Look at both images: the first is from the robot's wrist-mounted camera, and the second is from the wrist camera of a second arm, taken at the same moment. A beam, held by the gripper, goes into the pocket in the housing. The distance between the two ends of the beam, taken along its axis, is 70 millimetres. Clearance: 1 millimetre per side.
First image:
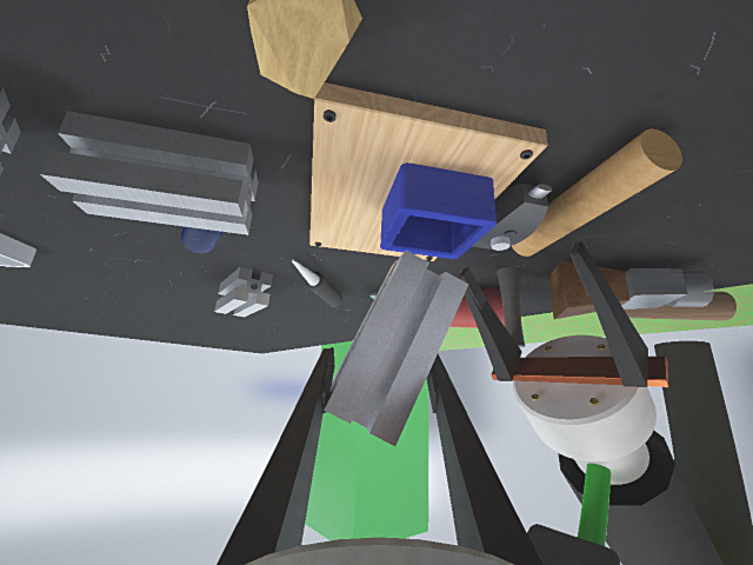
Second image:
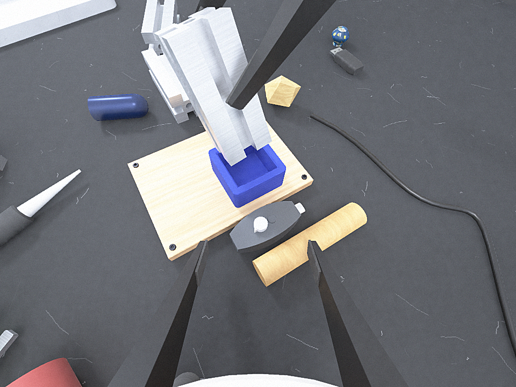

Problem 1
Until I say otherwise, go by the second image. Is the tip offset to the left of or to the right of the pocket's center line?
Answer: Left
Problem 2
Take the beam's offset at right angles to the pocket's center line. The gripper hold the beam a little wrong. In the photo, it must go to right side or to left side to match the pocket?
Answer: Right side
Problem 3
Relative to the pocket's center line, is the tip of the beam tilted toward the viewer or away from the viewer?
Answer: Toward
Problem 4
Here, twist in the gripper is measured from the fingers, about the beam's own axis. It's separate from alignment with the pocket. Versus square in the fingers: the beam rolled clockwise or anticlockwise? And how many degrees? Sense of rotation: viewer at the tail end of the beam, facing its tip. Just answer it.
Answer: 10 deg clockwise
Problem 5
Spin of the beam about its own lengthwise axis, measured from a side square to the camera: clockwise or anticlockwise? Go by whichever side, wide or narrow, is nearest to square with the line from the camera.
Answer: Anticlockwise
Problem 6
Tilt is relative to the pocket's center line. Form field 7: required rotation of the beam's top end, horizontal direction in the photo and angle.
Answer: Right, 18°
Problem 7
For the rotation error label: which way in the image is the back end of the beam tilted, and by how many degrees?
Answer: Left, 18°
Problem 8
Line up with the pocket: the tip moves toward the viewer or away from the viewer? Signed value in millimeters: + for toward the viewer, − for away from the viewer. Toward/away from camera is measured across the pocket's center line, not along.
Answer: 0
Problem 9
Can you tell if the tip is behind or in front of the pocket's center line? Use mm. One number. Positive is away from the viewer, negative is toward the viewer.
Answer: 0
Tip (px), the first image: (427, 274)
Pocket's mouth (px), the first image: (433, 237)
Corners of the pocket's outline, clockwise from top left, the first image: (410, 216), (481, 227), (451, 254), (391, 246)
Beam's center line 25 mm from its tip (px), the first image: (403, 322)
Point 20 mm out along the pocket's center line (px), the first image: (433, 278)
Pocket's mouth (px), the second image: (246, 159)
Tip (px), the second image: (241, 143)
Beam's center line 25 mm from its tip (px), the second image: (227, 109)
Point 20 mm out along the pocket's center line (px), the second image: (246, 141)
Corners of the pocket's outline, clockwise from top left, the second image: (216, 152), (254, 136), (277, 166), (238, 186)
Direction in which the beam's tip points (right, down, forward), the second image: [0.29, 0.65, 0.70]
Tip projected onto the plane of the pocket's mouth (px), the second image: (242, 159)
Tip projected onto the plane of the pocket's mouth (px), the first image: (427, 239)
